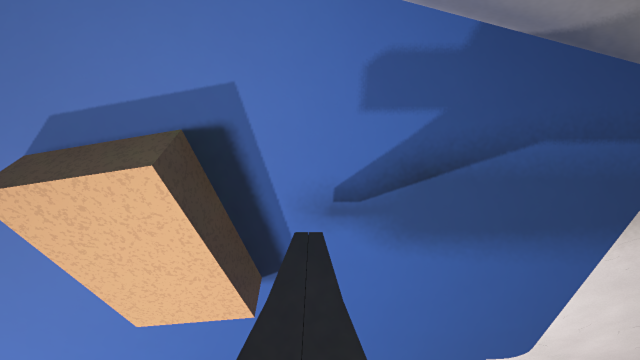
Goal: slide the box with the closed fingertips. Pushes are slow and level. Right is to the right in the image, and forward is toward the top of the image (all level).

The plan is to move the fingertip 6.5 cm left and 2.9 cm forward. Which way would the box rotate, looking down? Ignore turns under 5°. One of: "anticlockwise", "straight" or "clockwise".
anticlockwise

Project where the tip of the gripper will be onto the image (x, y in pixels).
(107, 177)

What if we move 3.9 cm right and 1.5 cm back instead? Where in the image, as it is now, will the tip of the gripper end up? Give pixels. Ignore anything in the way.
(402, 261)

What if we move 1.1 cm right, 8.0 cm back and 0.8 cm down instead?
(331, 316)

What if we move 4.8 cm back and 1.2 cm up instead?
(310, 325)

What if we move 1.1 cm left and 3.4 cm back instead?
(288, 285)
